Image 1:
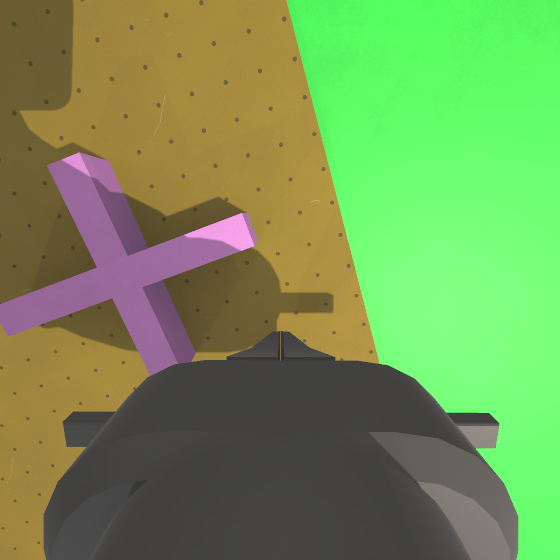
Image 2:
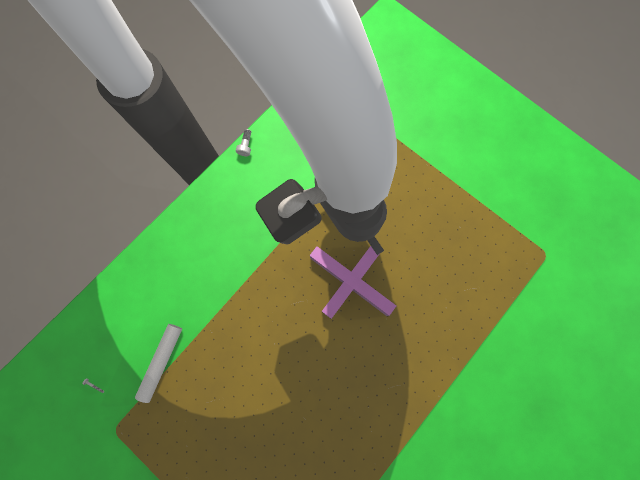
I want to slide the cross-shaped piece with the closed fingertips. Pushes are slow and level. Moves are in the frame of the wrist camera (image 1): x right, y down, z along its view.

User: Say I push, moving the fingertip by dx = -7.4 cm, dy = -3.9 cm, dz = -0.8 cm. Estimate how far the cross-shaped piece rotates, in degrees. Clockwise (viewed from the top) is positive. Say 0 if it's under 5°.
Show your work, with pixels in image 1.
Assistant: The push goes from (280, 345) to (122, 263).
In image 1, it goes mostly left.
The center of mass is at (131, 272).
The push's line passes through the center of mass.
Pushing left, through the center of mass, slides it with almost no turn.
Answer: 0

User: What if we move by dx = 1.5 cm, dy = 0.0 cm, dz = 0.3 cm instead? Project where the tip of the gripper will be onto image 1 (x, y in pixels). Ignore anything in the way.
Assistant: (311, 343)
